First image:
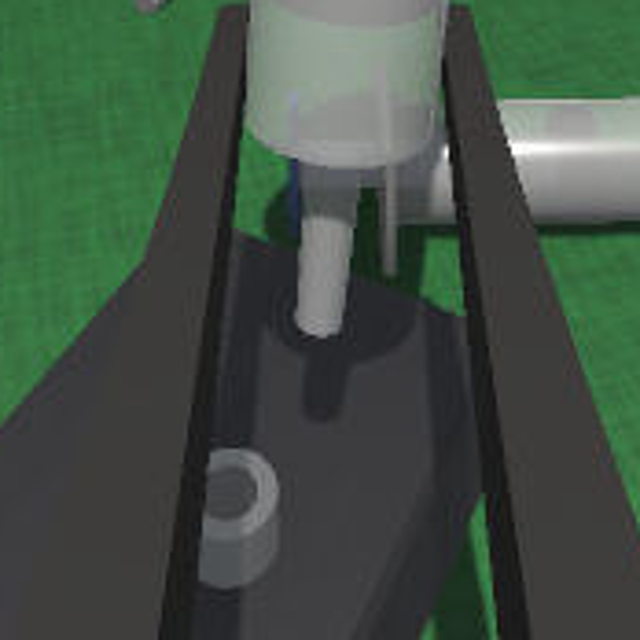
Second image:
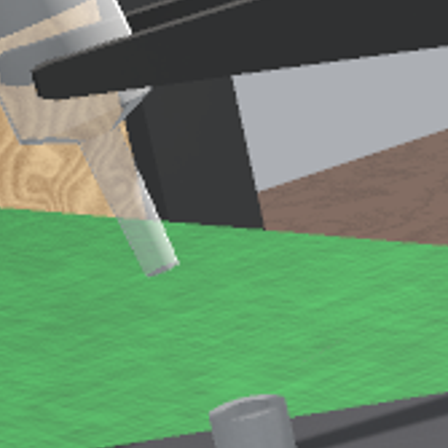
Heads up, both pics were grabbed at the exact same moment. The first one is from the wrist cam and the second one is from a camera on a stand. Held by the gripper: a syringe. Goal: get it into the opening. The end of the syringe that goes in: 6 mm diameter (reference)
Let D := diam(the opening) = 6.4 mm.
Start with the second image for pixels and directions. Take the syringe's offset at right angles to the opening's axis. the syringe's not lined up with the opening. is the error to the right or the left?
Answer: to the left

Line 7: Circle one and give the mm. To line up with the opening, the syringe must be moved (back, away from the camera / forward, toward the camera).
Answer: Forward, toward the camera, 8 mm

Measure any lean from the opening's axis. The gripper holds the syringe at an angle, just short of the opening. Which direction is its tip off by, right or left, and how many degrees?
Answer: Right, 12 degrees

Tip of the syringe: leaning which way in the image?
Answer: Right

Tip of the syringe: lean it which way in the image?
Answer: Left
